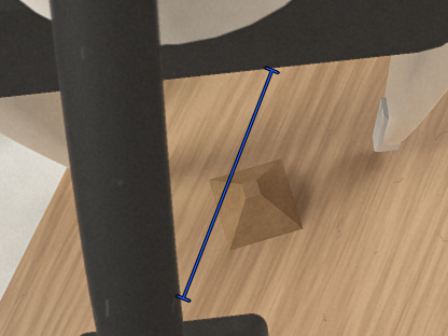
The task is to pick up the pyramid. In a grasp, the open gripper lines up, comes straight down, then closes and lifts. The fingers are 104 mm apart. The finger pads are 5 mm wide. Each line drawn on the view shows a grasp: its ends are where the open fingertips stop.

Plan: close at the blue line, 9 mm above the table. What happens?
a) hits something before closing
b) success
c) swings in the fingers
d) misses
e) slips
e
